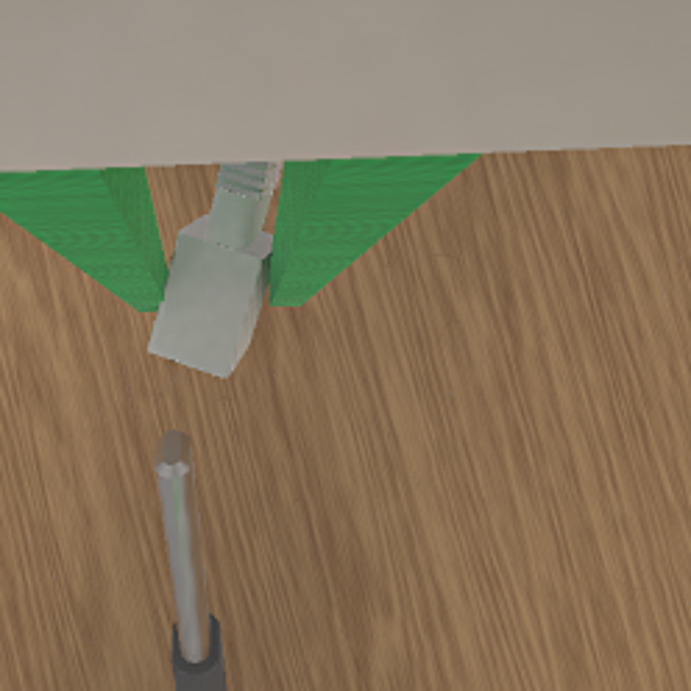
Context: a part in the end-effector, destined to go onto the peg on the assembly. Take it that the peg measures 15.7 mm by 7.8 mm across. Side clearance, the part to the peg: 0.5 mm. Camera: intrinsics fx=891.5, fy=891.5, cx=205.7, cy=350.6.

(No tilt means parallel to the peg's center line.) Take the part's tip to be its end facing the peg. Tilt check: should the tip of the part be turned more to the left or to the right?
right
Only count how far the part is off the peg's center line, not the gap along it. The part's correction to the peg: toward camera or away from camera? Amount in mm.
Toward camera, 5 mm.
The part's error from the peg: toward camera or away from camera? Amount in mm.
Away from camera, 5 mm.
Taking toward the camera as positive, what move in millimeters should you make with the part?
5 mm
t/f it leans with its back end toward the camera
false
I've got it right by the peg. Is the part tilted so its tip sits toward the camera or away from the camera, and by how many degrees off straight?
Tip toward the camera, 13°
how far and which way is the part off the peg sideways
8 mm right
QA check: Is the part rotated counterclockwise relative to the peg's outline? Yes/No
No
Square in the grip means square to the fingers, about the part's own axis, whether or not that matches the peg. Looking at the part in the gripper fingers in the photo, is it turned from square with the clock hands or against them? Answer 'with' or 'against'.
with
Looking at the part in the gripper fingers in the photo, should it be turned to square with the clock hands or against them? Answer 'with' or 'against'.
against
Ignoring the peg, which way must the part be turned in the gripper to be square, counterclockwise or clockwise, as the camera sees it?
It must be turned counterclockwise in the gripper.
